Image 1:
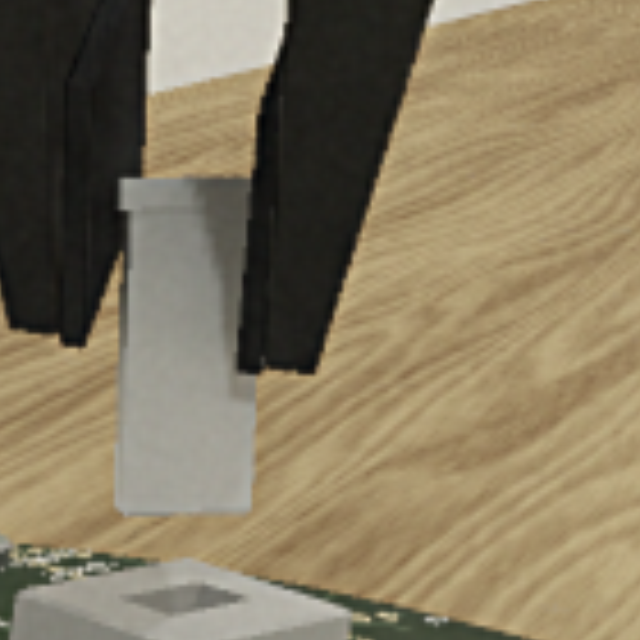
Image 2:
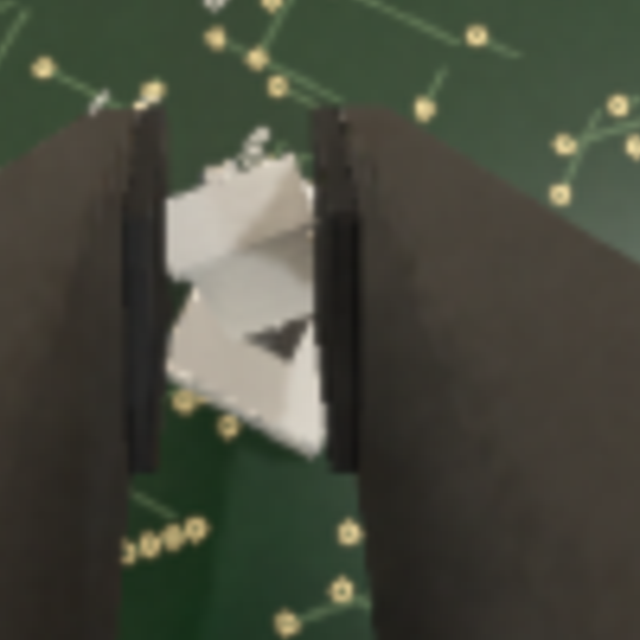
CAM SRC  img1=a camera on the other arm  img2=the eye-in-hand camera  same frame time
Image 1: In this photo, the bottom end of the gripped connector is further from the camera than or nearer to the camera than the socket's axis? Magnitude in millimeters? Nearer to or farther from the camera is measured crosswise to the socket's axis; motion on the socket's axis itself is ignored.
1 mm nearer

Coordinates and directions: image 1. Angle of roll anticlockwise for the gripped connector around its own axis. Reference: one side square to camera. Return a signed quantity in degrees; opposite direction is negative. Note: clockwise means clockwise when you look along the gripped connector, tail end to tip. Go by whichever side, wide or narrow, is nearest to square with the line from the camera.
8.7

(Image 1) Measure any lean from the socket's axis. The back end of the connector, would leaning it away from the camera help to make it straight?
No

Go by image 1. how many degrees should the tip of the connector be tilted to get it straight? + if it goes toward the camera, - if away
-7.4°

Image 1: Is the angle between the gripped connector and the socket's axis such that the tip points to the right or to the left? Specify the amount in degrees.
7.8° right

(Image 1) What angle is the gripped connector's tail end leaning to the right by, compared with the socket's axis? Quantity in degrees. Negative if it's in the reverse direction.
-7.8

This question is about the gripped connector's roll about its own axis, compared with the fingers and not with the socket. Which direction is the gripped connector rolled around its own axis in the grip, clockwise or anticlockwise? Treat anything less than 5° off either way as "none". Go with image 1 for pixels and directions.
anticlockwise

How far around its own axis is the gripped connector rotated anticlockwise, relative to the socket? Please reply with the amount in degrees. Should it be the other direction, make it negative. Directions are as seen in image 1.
-44.0

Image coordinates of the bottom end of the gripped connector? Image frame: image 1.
[181, 512]

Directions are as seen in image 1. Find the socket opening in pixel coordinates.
[185, 598]

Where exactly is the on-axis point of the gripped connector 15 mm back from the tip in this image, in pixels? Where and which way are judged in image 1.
[189, 291]

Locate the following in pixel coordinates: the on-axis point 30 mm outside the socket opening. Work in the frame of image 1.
[261, 164]

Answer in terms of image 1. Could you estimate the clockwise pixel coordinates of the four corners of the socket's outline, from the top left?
[117, 597], [199, 581], [253, 599], [171, 616]

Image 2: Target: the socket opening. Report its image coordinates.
[289, 299]

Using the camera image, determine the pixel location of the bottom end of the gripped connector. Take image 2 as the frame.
[276, 297]

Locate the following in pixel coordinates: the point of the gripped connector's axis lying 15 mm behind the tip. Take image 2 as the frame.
[248, 244]

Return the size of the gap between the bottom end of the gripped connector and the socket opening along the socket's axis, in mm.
6

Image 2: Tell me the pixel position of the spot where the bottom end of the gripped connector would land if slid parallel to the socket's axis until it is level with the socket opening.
[275, 308]

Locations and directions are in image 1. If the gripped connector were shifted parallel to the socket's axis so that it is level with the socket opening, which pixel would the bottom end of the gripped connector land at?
[166, 598]

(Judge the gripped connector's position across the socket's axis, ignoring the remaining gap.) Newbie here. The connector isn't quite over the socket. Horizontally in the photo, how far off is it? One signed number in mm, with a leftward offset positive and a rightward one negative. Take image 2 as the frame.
+1 mm
